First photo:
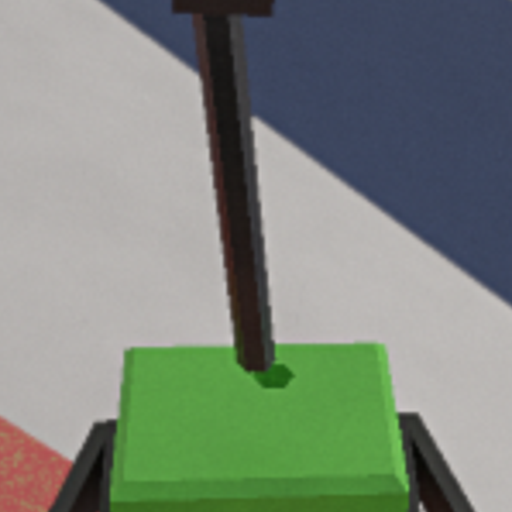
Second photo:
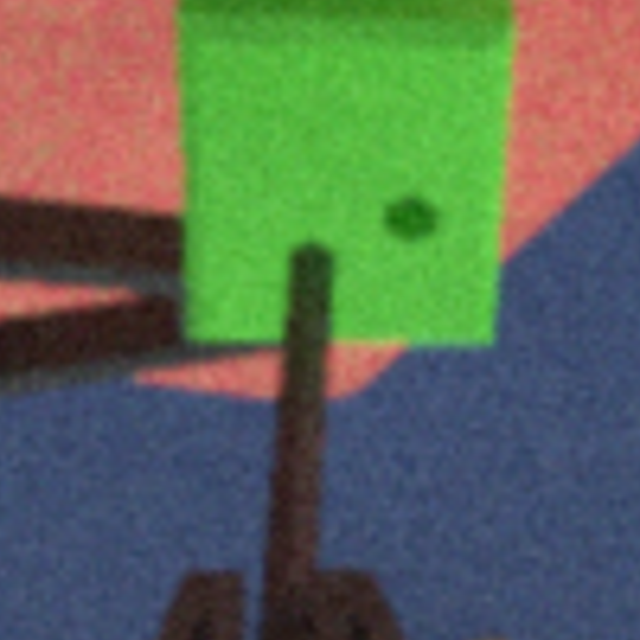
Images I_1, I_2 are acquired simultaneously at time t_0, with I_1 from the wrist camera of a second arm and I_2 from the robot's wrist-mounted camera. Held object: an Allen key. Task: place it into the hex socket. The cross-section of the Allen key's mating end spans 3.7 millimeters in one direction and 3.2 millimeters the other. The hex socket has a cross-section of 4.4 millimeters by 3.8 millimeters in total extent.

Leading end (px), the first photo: (256, 363)
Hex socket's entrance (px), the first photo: (273, 375)
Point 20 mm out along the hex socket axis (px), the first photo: (270, 201)
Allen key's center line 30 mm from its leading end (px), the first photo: (221, 58)
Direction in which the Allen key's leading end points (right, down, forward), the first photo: [0.03, 0.69, 0.72]
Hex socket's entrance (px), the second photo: (411, 220)
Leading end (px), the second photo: (311, 260)
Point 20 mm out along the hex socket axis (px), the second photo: (419, 400)
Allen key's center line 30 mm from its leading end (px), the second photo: (292, 538)
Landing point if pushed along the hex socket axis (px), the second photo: (312, 199)
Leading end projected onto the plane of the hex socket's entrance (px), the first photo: (258, 421)

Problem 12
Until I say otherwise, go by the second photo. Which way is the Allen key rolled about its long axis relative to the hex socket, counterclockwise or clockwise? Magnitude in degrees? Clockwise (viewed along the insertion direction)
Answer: Can't tell exactly from this view: probably between 7 degrees clockwise and 23 degrees counterclockwise. A closer look or another angle would help.

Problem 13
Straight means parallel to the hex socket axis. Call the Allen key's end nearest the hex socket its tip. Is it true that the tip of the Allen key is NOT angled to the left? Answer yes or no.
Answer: yes

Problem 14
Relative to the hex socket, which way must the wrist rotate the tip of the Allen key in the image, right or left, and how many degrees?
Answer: Left, 2 degrees

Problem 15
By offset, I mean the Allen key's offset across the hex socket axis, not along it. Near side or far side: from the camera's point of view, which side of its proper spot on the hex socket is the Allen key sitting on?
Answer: Near side

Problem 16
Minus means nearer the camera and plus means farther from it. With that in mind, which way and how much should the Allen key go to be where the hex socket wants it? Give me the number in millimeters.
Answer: +1.9 mm

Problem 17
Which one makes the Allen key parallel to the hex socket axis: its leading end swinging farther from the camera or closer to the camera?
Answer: Closer

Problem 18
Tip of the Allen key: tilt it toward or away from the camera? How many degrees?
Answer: Toward, 4°
